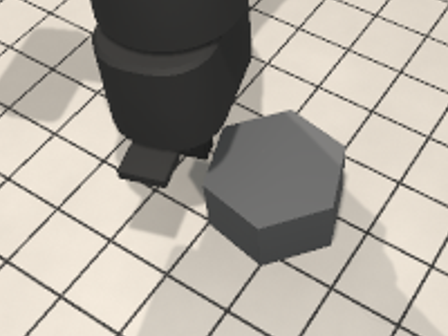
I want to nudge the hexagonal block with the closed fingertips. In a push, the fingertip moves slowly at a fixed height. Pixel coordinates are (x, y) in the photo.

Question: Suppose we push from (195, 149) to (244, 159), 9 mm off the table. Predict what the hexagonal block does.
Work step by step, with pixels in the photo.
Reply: In the photo, it goes mostly right.
The center of mass is at (276, 185). Projected to the push's height, it's at (276, 193).
The push's line passes above the center of mass.
Pushing right, above the center of mass, turns it clockwise.
Answer: It slides, and turns clockwise by about 10° (seen from above).
